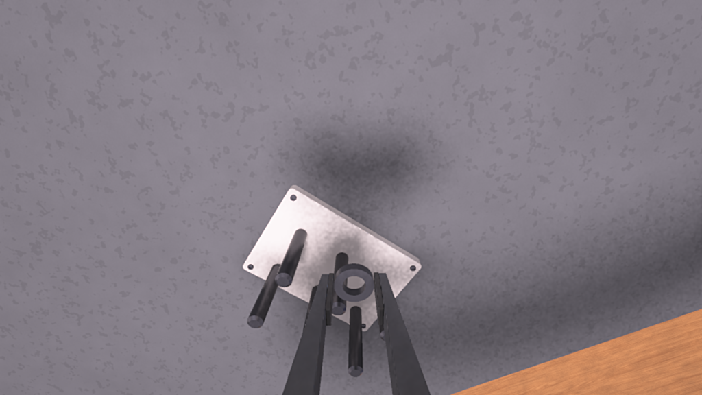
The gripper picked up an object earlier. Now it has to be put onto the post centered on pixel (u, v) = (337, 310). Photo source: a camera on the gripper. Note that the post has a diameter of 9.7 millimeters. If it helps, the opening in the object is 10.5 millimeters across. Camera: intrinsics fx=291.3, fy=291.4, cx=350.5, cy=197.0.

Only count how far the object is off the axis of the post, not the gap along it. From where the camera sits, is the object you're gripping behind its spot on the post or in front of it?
In front
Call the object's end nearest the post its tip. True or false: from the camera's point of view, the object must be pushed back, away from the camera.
True
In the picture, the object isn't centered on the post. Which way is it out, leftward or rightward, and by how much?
Rightward, 8 mm
